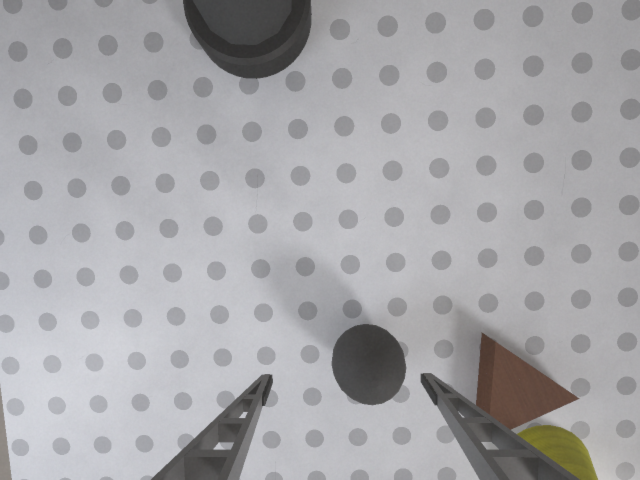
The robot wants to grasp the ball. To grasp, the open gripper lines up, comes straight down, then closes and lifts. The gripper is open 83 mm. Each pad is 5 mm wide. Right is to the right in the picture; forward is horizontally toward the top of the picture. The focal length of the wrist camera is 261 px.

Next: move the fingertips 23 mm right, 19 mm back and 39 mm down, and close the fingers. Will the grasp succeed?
Yes
